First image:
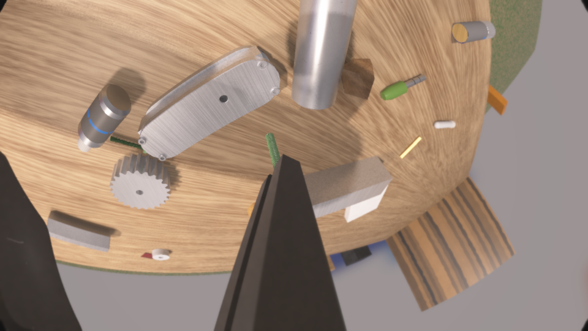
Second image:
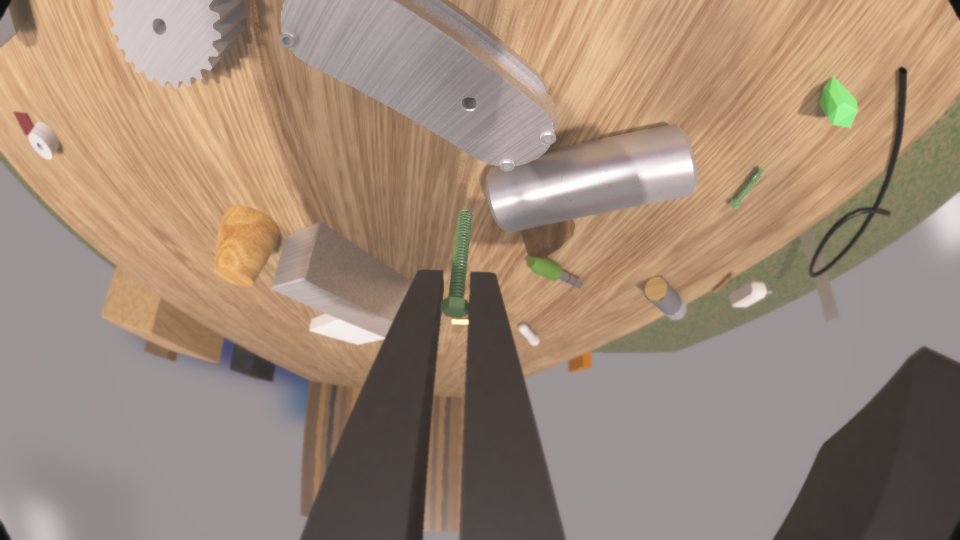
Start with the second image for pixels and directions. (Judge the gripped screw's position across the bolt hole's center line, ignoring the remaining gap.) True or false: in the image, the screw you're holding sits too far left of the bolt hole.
False

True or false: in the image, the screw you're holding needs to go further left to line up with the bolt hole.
True

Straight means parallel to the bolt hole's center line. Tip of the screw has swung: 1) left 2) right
2

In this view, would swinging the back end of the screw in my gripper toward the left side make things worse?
Yes

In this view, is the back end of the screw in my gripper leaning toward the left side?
Yes

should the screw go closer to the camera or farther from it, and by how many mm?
closer to the camera, 19.9 mm

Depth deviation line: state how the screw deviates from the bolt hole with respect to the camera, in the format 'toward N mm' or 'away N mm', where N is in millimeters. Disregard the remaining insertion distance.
away 19.9 mm

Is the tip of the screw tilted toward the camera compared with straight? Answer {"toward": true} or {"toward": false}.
{"toward": false}

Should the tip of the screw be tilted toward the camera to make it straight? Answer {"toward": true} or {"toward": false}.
{"toward": true}

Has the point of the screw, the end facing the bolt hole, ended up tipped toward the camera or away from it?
Away from it
